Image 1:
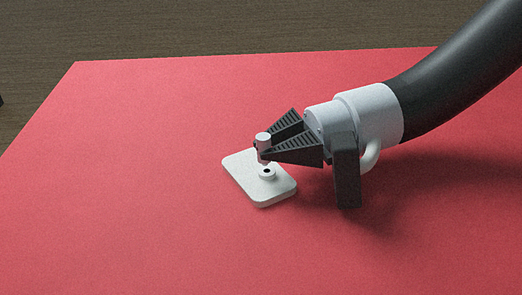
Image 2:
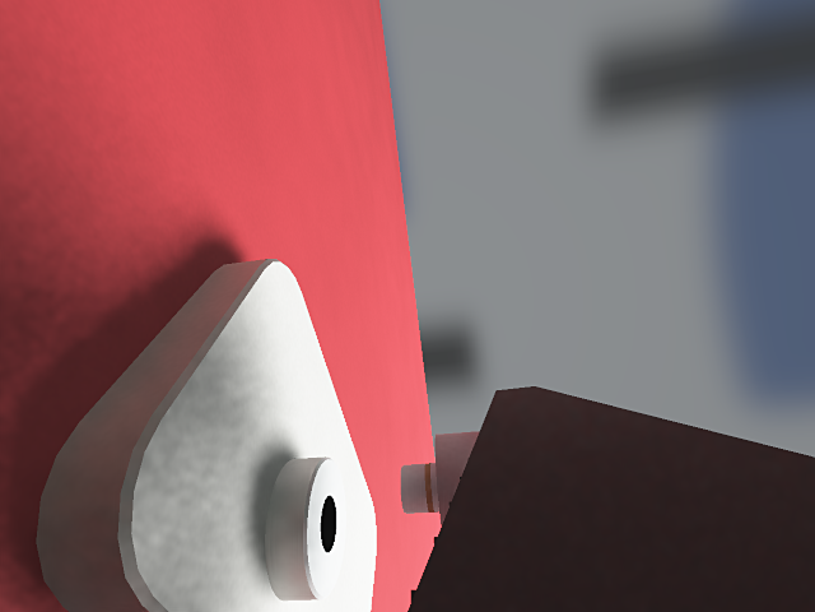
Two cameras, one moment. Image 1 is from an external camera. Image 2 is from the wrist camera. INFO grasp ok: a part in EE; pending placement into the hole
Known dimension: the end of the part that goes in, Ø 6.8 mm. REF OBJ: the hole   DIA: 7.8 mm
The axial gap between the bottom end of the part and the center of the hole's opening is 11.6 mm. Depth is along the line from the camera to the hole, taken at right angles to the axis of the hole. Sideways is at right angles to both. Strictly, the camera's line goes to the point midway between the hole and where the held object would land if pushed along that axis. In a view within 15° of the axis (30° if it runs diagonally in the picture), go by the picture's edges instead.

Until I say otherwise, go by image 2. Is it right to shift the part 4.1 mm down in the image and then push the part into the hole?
Yes. It's already straight, so go ahead.
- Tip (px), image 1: (264,164)
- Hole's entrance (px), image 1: (266,170)
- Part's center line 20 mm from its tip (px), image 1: (263,148)
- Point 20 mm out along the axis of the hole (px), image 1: (266,155)
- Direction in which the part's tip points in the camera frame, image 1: [0.05, 0.81, 0.58]
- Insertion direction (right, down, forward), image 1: [0.03, 0.80, 0.59]
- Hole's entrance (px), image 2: (329,523)
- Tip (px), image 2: (403,488)
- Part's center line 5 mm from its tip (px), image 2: (436,487)
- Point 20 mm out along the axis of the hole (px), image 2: (461,516)
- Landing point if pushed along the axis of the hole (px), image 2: (329,493)
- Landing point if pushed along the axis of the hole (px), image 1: (265,172)
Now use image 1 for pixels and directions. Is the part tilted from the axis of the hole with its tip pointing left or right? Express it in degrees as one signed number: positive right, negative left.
1
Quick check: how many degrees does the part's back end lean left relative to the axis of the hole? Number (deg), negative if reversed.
1
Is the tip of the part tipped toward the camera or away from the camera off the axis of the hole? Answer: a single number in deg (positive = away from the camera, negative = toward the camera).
-1
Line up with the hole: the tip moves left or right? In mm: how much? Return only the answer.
Right, 1.8 mm
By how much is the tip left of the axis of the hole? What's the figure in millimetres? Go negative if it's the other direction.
1.8
